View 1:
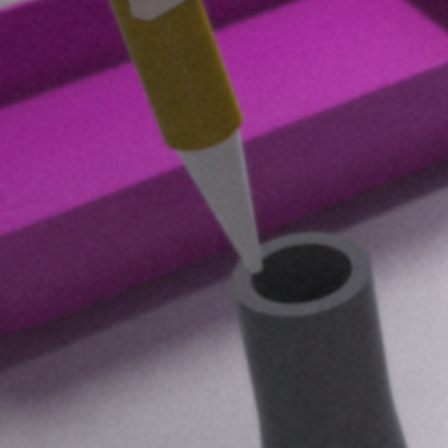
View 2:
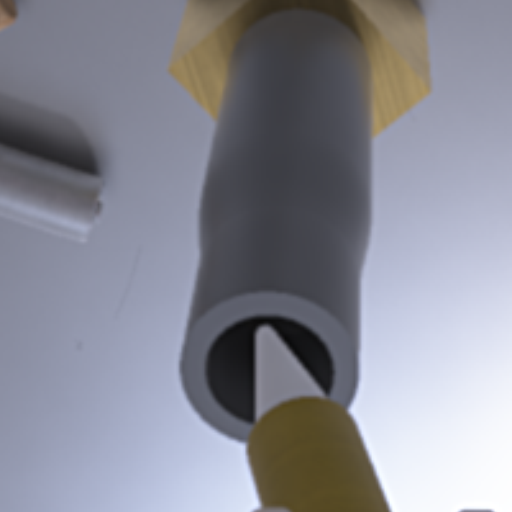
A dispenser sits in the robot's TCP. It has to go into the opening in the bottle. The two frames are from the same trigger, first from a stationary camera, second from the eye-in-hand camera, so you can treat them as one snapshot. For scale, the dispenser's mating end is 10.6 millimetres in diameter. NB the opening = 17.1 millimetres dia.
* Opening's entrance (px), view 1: x=301, y=273
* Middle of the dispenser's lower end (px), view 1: x=256, y=269
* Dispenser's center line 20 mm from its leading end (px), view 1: x=215, y=162
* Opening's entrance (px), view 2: x=269, y=372
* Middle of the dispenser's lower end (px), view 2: x=264, y=333
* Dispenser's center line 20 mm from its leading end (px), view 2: x=294, y=418
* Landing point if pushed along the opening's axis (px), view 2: x=267, y=306
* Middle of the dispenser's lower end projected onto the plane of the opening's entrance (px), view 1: x=262, y=303
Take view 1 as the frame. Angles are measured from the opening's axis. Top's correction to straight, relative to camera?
10° toward the camera.
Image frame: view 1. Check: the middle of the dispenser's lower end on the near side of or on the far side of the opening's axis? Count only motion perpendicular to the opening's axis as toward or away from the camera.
Near side
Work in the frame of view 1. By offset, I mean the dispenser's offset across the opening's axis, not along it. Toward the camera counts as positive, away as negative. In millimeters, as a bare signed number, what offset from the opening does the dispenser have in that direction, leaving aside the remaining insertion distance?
7
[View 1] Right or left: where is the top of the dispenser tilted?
left
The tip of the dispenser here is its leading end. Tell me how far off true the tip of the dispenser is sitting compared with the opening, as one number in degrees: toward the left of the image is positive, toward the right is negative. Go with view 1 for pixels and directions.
-9°
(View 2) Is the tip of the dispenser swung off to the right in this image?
No.
